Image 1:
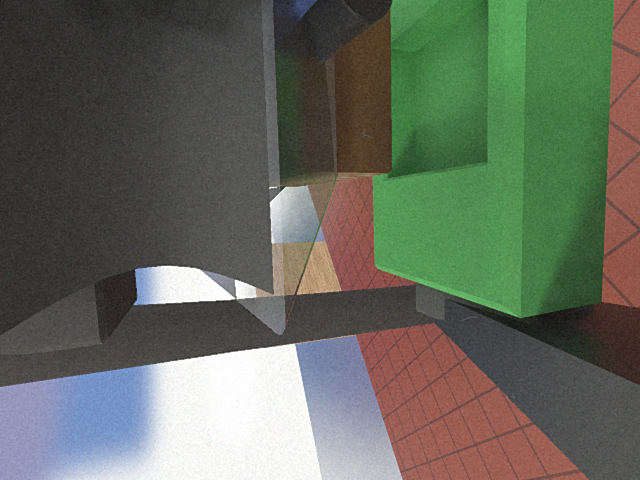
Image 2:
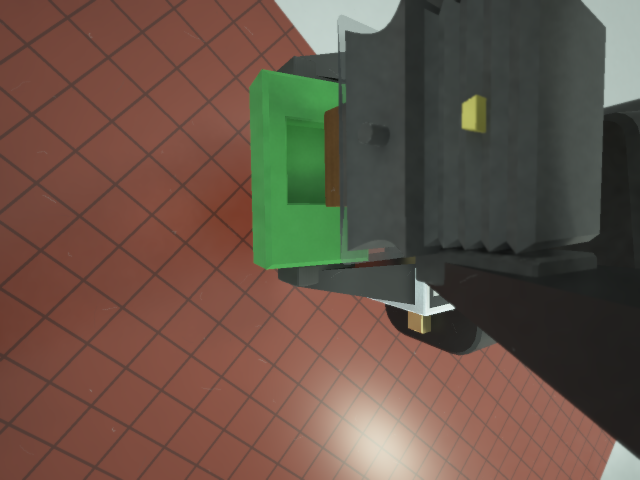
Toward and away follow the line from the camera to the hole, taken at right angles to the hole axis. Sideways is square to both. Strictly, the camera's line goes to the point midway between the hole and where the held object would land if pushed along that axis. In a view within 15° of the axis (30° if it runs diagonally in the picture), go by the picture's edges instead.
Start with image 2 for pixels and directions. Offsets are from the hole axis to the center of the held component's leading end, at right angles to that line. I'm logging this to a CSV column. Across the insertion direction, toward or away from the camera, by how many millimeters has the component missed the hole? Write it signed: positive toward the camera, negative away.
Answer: -1.1
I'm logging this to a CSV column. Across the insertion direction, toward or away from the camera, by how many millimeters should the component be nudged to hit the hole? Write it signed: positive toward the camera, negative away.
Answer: 1.1
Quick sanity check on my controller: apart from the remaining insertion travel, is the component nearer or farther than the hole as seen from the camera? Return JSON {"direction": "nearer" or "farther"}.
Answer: {"direction": "farther"}
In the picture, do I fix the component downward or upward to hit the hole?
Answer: Fix it upward in the picture.
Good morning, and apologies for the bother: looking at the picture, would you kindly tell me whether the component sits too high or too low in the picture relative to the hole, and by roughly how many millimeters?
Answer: Too low, by 2.7 mm
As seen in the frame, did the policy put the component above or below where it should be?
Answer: Below
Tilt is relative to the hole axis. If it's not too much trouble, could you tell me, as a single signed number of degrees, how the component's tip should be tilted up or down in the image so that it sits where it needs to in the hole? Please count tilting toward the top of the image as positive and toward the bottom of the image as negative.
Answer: -3°
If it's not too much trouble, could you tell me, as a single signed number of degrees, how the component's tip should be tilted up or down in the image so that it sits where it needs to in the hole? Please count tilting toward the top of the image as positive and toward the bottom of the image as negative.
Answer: -3°
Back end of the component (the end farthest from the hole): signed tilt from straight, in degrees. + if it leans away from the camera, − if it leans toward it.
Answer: 10°
